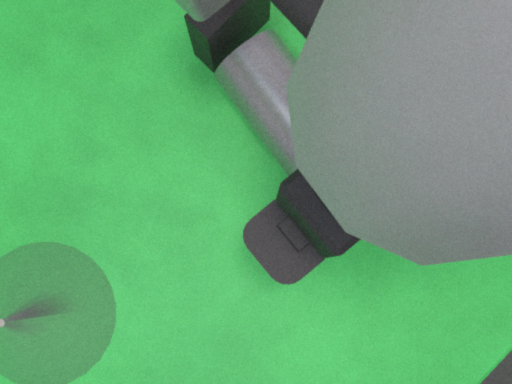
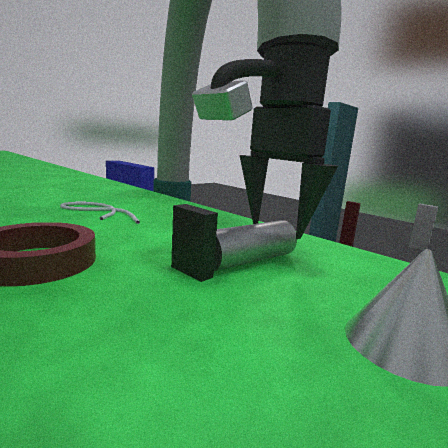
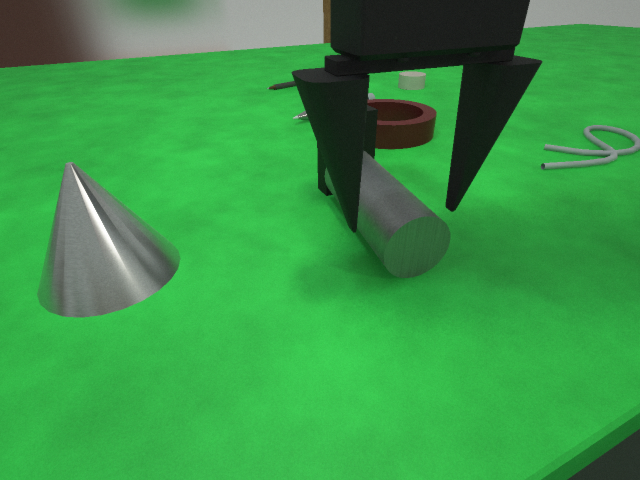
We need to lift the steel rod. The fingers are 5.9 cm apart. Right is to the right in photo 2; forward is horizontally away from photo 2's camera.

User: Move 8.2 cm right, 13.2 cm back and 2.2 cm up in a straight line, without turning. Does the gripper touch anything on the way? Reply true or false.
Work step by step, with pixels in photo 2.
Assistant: Path of the gripper's tip: [275, 231] to [427, 262]
Height above the table: 2.9 cm to 5.1 cm
After 1.3 cm, a finger hits the steel rod at [261, 226].
Answer: true
